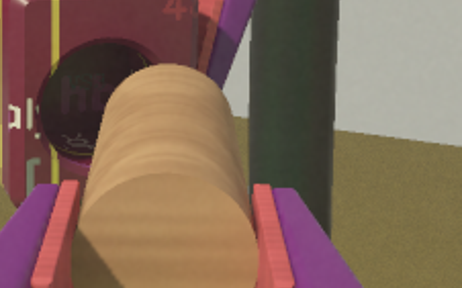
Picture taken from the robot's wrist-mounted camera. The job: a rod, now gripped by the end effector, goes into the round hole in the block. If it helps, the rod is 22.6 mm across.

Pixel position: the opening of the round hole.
(106, 108)
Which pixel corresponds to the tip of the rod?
(168, 128)
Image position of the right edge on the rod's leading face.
(233, 126)
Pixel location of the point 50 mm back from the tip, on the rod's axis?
(165, 246)
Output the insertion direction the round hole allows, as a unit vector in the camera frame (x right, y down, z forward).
[-0.40, -0.21, 0.89]
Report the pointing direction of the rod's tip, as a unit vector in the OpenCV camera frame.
[-0.05, -0.20, 0.98]
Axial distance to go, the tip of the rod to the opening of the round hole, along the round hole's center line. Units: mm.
15 mm
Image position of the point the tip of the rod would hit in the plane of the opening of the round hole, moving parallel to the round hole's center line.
(140, 104)
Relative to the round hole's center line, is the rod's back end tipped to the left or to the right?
left
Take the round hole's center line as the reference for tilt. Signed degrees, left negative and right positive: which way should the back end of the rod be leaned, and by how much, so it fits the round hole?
+20.9°
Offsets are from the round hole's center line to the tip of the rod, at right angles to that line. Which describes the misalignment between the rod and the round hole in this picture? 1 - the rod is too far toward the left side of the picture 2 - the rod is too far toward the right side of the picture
2
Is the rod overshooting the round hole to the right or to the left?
right
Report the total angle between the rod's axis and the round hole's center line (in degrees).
20.9 deg
